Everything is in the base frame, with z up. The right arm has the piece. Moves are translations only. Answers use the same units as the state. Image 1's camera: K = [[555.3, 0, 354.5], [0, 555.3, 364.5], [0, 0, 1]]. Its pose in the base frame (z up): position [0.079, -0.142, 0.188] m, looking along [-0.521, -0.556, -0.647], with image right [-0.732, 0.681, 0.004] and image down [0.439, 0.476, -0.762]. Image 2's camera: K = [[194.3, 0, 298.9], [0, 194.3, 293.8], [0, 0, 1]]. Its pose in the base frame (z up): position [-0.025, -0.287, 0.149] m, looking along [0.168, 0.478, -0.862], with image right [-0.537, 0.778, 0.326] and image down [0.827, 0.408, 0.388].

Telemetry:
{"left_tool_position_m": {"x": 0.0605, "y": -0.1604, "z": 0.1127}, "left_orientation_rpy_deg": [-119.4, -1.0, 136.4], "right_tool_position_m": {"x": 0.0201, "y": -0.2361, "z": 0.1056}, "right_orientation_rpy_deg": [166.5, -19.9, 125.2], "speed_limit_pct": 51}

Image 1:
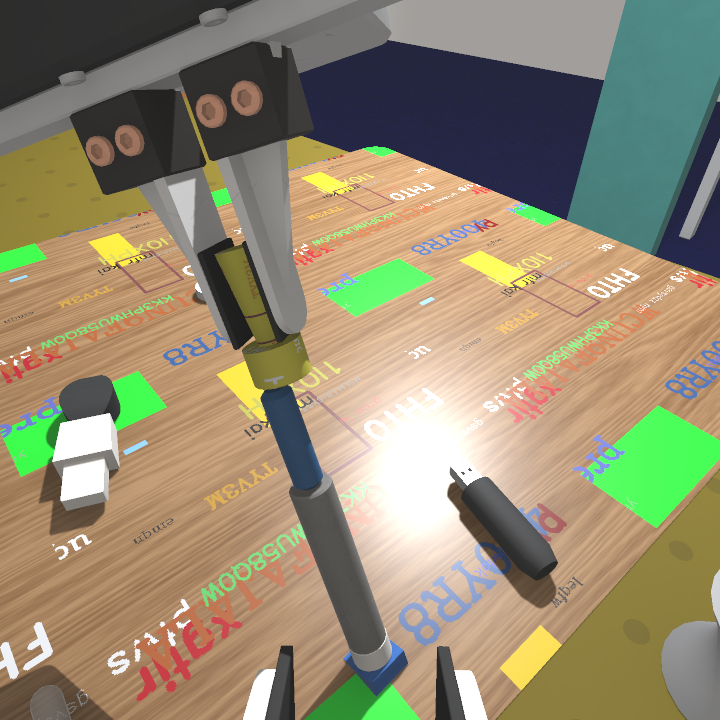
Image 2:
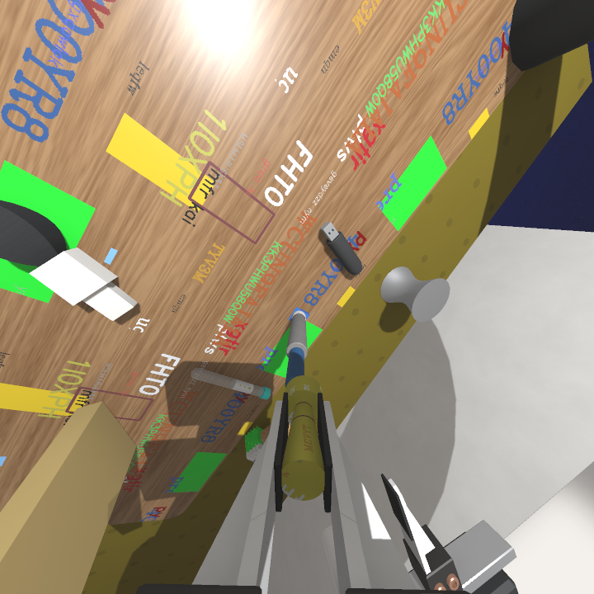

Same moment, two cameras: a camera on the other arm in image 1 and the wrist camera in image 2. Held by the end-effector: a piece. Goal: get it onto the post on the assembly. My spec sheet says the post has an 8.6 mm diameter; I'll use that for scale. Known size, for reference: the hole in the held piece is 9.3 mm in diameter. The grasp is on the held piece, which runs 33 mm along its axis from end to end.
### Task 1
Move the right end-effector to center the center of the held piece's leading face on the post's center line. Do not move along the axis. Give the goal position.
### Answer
{"x": 0.0220, "y": -0.2390, "z": 0.1043}
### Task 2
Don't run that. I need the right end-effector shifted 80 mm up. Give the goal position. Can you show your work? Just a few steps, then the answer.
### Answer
Now at {"x": 0.0201, "y": -0.2361, "z": 0.1056}
Move by {"x": 0.0000, "y": 0.0000, "z": 0.0800}
x: 0.0201 + 0.0000 = 0.0201
y: -0.2361 + 0.0000 = -0.2361
z: 0.1056 + 0.0800 = 0.1856
Final answer: {"x": 0.0201, "y": -0.2361, "z": 0.1856}
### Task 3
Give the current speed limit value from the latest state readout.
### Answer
51%
